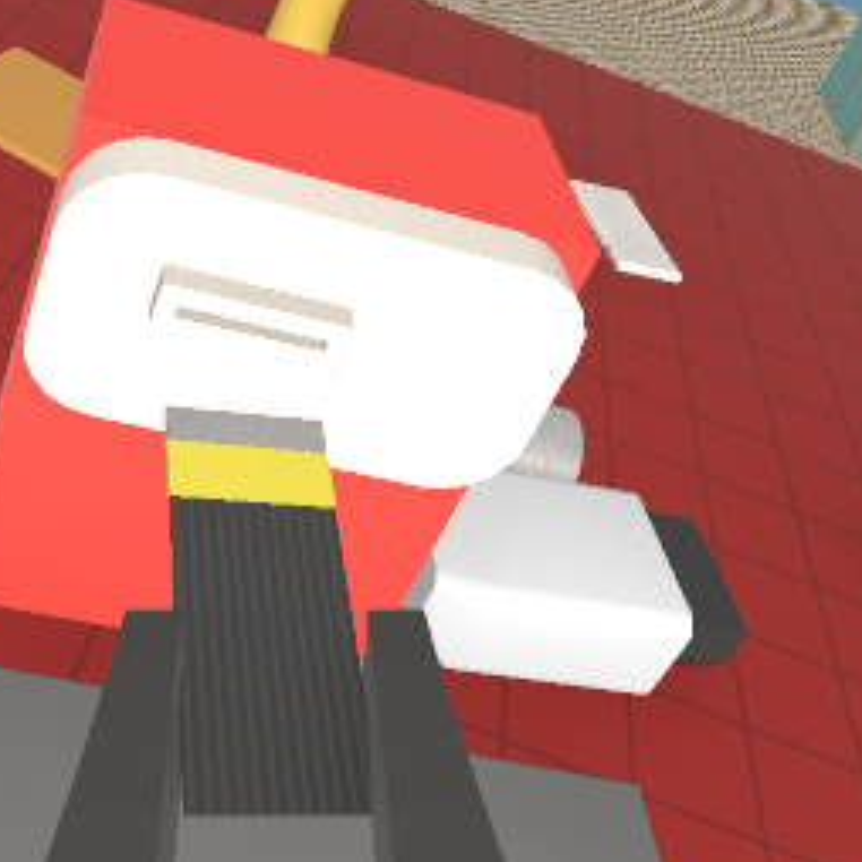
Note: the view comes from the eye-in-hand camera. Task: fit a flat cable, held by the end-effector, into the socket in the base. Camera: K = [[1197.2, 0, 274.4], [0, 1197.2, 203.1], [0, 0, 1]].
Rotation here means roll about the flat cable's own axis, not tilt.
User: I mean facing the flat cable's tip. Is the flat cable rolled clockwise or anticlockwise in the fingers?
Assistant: anticlockwise

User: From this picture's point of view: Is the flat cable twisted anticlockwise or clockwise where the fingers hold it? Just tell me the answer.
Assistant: clockwise

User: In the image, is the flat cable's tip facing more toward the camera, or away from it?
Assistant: away
